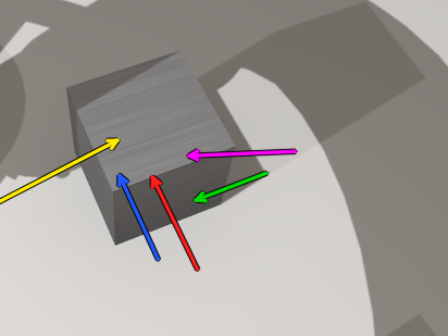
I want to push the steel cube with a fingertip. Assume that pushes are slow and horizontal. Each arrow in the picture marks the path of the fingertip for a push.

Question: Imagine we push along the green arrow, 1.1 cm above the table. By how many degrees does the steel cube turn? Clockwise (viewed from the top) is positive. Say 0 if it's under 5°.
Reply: 33
